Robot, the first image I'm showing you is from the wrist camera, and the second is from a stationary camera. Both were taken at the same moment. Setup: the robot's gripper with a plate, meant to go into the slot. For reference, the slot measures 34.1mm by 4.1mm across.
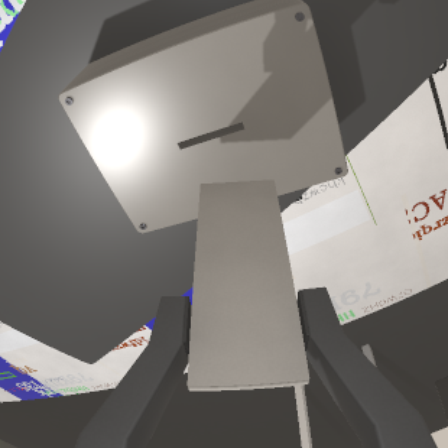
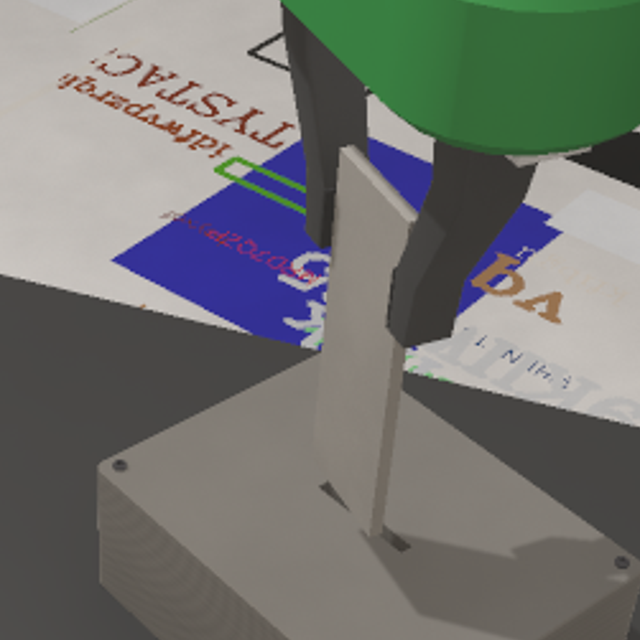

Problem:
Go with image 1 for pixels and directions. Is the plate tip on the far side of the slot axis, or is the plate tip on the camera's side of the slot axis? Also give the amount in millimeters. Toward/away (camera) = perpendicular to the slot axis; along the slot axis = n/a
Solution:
far side, 13.1 mm
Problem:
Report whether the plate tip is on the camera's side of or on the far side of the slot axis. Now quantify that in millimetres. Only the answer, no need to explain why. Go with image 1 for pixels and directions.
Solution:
far side, 13.1 mm
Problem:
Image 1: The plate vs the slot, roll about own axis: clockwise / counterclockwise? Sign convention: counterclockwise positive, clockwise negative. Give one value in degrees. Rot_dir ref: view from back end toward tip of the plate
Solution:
-16
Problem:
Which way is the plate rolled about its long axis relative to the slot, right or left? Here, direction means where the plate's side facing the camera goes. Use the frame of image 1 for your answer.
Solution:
right
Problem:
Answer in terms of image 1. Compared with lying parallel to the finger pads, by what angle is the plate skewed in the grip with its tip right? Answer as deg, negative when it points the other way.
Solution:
0
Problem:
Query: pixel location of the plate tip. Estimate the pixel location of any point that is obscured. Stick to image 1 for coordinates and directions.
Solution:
(237, 184)
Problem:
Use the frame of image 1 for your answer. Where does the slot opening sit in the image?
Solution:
(210, 136)
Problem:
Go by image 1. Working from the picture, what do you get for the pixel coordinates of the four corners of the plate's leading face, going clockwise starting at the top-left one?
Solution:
(200, 183), (274, 179), (274, 185), (201, 190)
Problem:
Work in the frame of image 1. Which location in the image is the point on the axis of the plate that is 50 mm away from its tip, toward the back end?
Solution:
(242, 265)
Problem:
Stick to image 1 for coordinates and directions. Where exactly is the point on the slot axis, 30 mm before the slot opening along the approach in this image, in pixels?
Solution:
(208, 169)
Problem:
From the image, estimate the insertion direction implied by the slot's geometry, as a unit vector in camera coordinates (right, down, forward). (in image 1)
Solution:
[-0.02, -0.55, 0.83]
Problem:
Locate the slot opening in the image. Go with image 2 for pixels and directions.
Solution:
(364, 516)
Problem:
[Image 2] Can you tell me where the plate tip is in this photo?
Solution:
(345, 495)
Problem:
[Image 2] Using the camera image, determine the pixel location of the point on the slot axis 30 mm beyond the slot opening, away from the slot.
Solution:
(374, 435)
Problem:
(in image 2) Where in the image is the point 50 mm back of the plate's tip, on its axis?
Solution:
(362, 345)
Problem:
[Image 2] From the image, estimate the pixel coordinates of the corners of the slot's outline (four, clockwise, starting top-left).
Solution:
(318, 486), (328, 480), (411, 546), (401, 553)
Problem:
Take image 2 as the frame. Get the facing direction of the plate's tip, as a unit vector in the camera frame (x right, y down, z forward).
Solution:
[-0.02, 0.75, 0.66]
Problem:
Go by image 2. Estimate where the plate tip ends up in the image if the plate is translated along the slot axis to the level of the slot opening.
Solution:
(338, 556)
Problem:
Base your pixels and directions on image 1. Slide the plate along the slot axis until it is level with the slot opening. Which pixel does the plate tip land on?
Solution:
(236, 158)
